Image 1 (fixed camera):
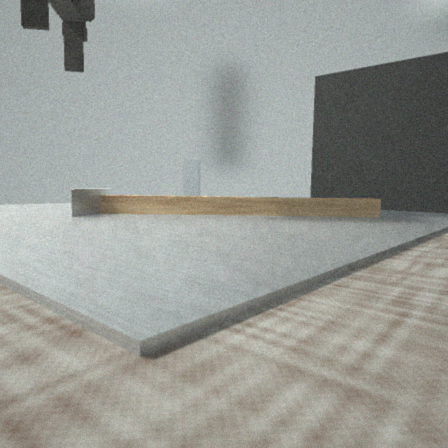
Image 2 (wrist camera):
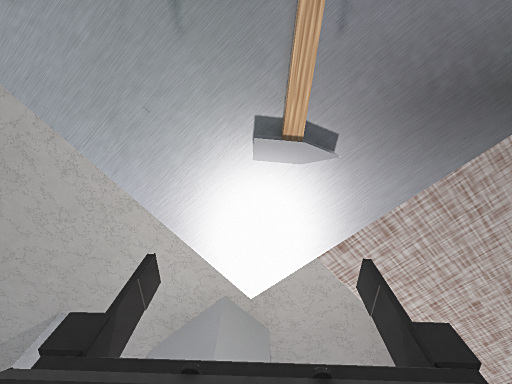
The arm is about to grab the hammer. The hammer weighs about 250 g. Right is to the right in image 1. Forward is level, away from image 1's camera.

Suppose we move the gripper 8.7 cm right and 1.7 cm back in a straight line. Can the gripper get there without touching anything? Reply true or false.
true
